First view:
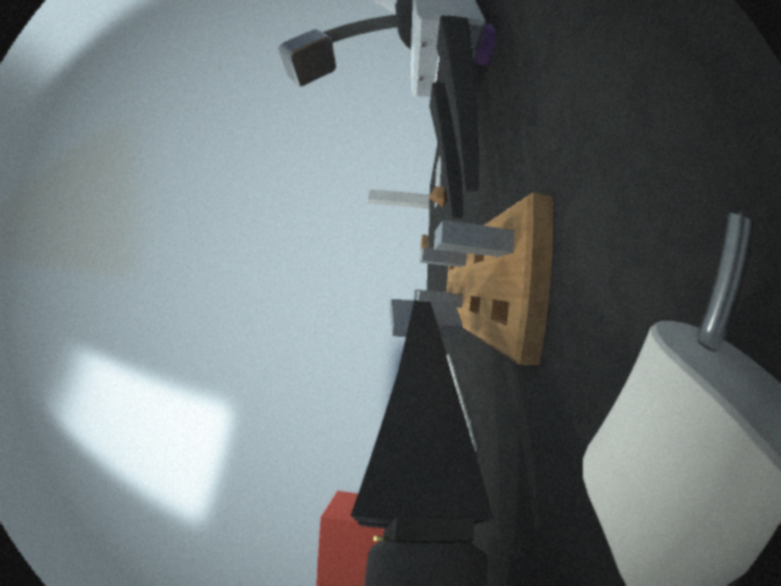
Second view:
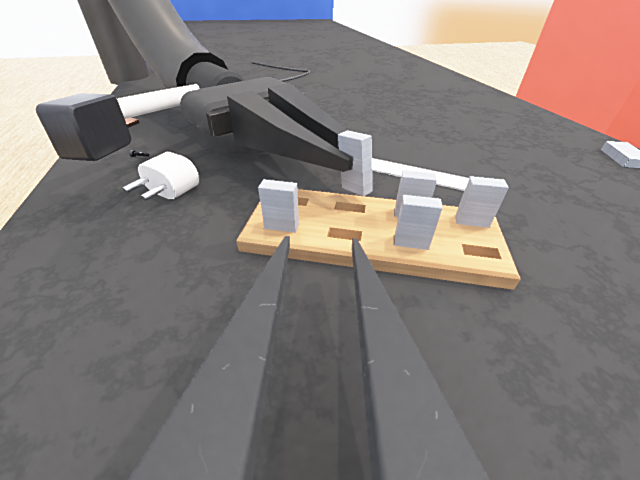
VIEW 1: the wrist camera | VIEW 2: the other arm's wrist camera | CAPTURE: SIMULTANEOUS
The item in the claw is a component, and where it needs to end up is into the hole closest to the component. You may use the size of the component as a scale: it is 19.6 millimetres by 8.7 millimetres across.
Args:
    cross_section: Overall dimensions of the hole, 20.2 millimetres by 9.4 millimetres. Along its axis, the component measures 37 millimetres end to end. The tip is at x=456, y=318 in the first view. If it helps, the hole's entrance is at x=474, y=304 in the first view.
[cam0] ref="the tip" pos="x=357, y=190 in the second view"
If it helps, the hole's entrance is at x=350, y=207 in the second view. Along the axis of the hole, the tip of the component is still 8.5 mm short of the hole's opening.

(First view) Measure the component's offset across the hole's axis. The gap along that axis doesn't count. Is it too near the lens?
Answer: No
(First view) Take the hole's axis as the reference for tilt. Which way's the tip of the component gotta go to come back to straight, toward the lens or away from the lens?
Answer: Toward
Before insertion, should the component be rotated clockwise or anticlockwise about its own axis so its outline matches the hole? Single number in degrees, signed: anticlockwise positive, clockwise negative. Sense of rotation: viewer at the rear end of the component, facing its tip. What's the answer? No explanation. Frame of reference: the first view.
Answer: 38
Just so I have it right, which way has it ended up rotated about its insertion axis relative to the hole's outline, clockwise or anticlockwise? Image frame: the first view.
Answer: Clockwise
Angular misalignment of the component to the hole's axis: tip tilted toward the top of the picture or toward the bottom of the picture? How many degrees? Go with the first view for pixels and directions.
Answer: 4° up
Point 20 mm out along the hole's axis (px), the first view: x=439, y=301
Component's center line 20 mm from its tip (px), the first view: x=422, y=317
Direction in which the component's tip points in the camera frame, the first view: [0.99, 0.03, 0.11]
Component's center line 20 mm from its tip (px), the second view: x=355, y=161
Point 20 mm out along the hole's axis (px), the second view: x=352, y=181
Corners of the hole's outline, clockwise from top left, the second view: x=336, y=201, x=365, y=204, x=364, y=213, x=334, y=209
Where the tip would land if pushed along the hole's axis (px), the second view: x=355, y=200
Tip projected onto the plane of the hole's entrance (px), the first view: x=471, y=319
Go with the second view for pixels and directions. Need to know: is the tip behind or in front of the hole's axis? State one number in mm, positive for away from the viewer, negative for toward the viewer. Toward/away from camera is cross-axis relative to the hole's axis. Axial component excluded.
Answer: 8
